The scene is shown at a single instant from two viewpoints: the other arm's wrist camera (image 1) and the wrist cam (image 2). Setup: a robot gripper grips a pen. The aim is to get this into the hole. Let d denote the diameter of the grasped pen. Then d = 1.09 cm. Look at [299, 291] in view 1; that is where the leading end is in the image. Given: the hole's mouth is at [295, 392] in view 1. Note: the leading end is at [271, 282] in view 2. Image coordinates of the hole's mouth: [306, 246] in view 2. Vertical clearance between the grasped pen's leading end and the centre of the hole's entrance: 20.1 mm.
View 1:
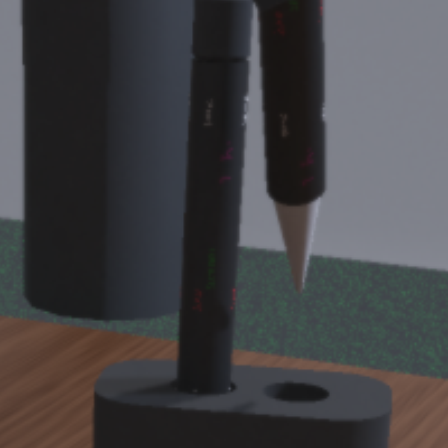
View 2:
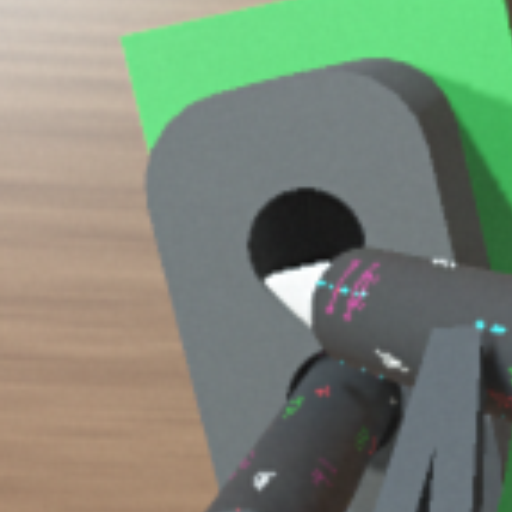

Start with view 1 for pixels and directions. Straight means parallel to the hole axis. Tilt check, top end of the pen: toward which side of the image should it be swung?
Right

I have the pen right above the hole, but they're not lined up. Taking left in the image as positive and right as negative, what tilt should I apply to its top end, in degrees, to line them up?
-5°

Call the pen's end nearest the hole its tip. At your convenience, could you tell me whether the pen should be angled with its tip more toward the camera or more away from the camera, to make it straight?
Toward

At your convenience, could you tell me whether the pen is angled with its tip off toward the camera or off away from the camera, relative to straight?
Away

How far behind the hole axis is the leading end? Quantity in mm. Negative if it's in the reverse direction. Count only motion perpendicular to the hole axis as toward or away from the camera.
0.8

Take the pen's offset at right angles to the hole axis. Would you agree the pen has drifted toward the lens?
No

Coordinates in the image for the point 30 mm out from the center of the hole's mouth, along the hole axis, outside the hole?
[307, 241]

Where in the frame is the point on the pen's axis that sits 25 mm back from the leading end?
[296, 188]

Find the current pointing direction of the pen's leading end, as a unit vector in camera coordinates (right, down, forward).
[0.12, 0.62, 0.77]

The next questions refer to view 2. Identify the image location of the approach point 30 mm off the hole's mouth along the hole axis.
[259, 288]

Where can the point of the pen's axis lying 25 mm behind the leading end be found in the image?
[364, 307]

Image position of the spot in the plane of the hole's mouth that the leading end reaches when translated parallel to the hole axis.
[302, 254]

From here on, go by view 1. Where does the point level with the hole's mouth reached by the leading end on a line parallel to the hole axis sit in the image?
[292, 390]
